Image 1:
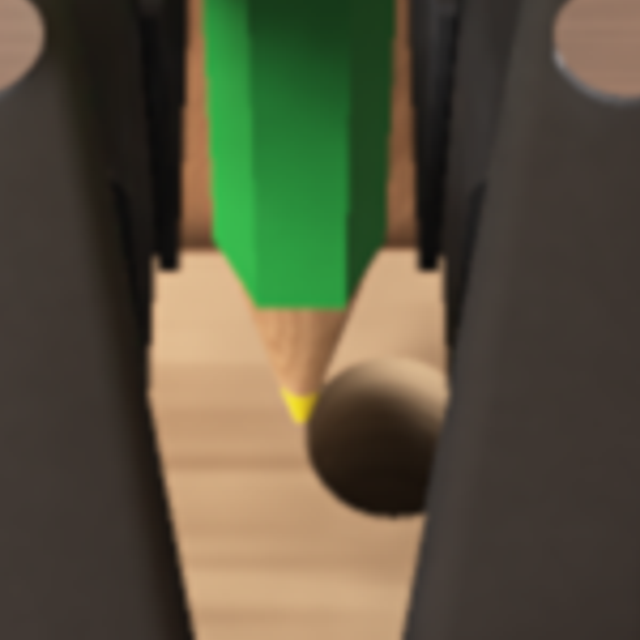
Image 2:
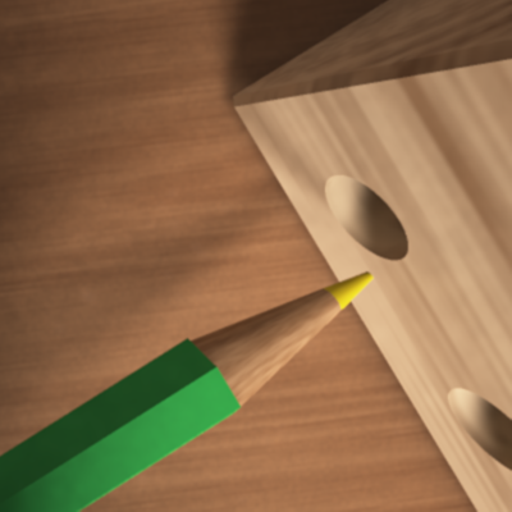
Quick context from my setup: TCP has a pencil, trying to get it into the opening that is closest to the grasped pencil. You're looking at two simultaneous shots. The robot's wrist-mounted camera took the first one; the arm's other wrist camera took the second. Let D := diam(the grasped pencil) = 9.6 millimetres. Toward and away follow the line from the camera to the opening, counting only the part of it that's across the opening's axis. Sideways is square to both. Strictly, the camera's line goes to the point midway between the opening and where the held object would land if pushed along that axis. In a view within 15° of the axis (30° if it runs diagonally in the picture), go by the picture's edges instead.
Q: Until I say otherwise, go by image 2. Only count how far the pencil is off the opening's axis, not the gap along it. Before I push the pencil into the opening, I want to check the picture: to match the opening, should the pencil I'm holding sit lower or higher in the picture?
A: higher
